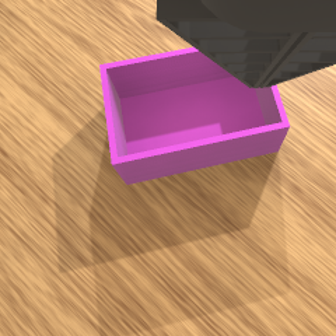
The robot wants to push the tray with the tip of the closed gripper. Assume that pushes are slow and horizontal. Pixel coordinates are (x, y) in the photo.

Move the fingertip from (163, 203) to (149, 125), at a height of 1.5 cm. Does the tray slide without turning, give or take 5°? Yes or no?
No
